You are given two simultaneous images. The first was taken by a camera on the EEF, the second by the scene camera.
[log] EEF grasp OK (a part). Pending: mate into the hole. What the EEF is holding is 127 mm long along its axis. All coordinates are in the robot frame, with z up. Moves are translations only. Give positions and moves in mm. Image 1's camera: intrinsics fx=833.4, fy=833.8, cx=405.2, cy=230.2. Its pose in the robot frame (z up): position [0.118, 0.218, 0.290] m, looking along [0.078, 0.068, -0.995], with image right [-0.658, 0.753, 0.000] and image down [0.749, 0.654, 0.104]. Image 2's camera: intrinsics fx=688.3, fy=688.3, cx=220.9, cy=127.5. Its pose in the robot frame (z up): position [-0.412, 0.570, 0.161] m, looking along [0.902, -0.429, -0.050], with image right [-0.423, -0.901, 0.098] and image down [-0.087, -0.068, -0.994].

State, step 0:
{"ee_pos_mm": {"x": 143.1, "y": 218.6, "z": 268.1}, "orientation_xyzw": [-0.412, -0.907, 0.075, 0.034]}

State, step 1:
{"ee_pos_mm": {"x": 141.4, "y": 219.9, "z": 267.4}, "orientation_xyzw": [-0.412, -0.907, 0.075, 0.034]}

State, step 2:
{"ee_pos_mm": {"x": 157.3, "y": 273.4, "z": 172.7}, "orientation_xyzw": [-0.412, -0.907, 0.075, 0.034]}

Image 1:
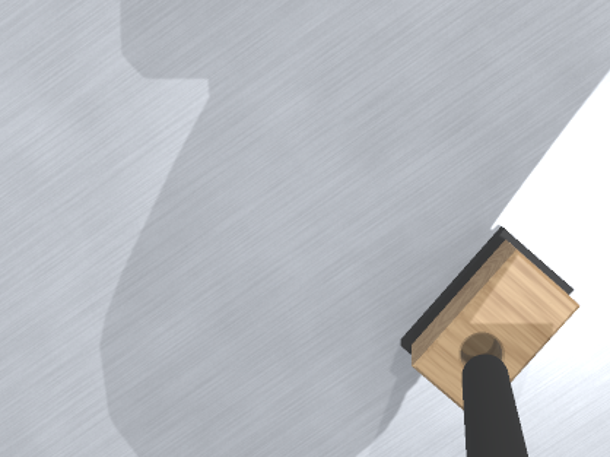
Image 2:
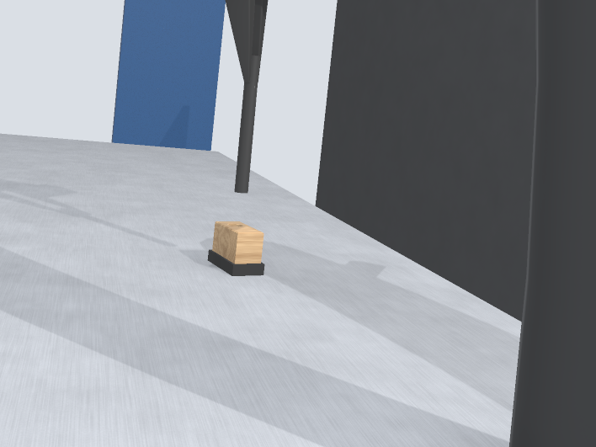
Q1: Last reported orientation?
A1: [-0.412, -0.907, 0.075, 0.034]

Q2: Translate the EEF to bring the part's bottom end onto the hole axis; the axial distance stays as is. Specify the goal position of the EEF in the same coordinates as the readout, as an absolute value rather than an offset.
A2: {"x": 157.6, "y": 276.1, "z": 172.7}

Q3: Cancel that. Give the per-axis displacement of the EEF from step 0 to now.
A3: {"x": 14.2, "y": 54.8, "z": -95.4}
